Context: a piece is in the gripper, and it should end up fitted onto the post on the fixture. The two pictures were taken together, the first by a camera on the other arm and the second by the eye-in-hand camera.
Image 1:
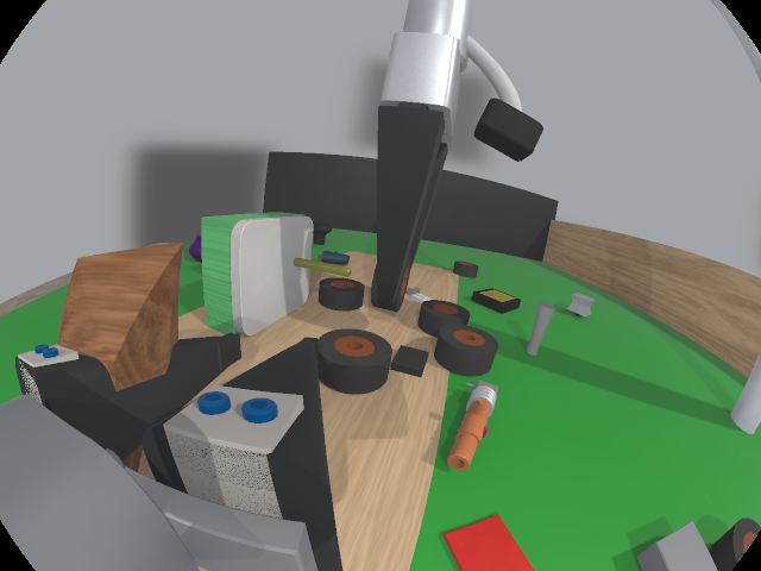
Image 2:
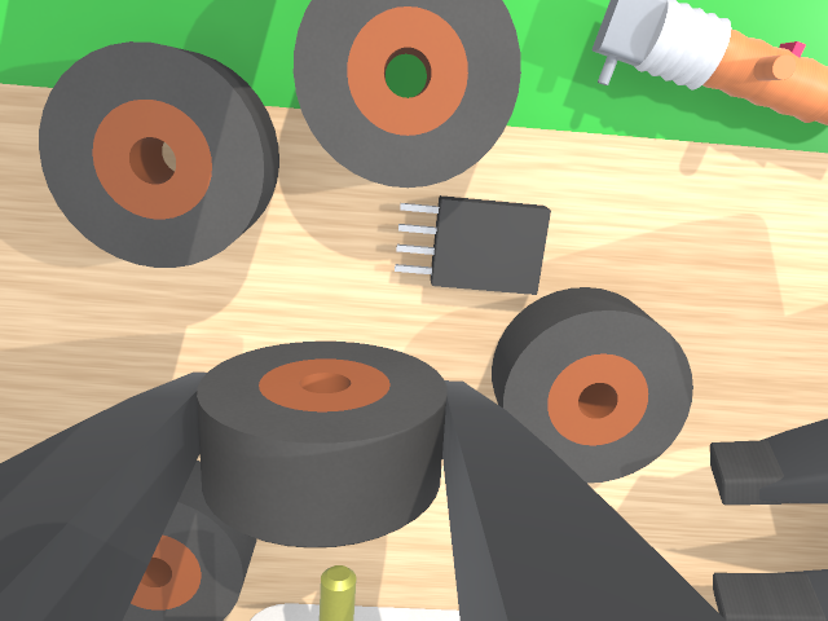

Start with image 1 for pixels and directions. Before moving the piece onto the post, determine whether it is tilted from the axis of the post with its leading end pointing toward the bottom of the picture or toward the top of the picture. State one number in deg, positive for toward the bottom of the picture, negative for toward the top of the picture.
-1
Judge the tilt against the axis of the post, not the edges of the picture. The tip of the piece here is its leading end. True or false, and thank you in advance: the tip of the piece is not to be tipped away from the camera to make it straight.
False
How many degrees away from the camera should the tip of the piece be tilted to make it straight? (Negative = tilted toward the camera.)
2°
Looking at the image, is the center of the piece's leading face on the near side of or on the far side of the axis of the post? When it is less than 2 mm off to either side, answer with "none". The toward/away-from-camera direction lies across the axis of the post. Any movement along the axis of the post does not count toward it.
far side
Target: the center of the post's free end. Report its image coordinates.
(350, 272)
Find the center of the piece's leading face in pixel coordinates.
(379, 277)
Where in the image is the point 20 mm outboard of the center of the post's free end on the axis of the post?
(374, 277)
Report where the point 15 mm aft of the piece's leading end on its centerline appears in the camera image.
(398, 281)
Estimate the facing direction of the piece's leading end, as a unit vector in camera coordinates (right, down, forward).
[-0.96, -0.22, 0.19]
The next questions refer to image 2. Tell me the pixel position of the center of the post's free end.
(338, 573)
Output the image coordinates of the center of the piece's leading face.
(324, 474)
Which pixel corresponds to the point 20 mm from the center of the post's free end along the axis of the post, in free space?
(343, 490)
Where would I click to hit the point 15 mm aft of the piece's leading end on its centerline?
(325, 405)
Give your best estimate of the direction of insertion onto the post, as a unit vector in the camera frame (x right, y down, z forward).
[-0.08, 0.95, 0.31]
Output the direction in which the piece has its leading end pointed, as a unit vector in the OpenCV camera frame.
[-0.05, 0.95, 0.29]
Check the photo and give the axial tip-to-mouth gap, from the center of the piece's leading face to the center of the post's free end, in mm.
23.4 mm
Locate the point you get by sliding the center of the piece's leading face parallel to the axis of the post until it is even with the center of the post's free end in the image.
(320, 571)
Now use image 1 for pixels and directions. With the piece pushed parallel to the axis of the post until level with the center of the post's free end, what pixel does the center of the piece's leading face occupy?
(352, 271)
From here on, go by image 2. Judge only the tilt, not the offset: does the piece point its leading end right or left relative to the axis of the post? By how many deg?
right, 2°
